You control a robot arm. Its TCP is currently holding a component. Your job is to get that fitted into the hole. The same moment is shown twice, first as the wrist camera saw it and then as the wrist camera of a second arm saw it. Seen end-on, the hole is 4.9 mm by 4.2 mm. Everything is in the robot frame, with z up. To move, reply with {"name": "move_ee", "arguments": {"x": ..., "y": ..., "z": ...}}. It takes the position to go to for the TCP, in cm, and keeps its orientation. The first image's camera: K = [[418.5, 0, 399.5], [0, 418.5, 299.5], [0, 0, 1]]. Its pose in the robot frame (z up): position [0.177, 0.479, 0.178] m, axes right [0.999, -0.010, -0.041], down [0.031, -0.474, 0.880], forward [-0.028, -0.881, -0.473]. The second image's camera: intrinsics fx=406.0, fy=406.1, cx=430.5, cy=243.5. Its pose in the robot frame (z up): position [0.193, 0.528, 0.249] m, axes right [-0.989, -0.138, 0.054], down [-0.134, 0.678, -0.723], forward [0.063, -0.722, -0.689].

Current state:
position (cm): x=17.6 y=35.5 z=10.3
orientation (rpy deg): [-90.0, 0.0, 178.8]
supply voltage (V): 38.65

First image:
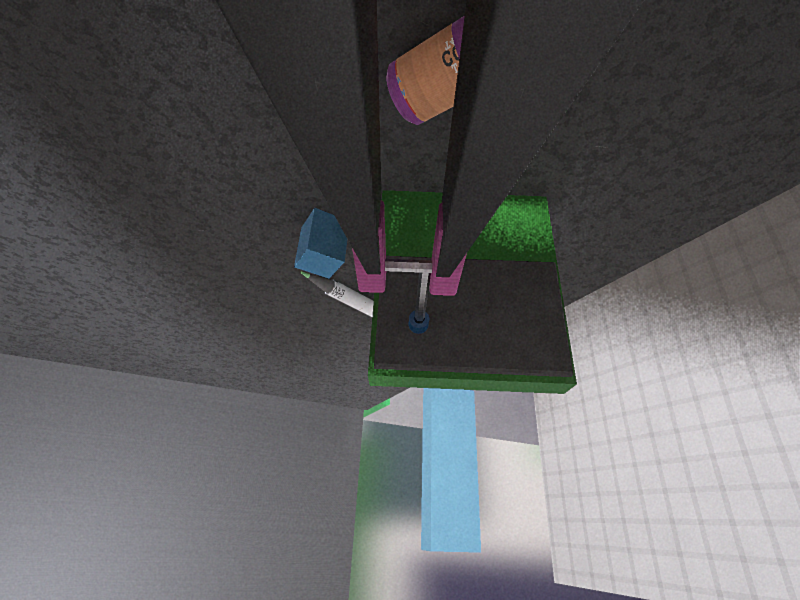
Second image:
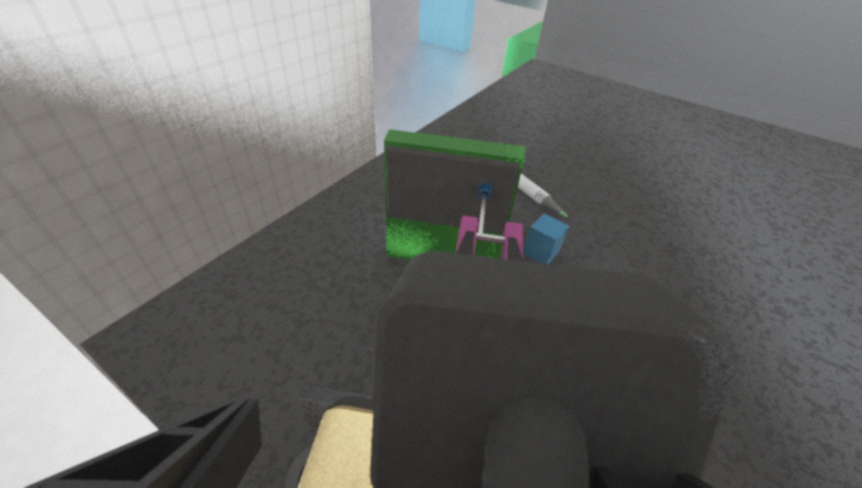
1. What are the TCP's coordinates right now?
x=17.6 y=35.5 z=10.3
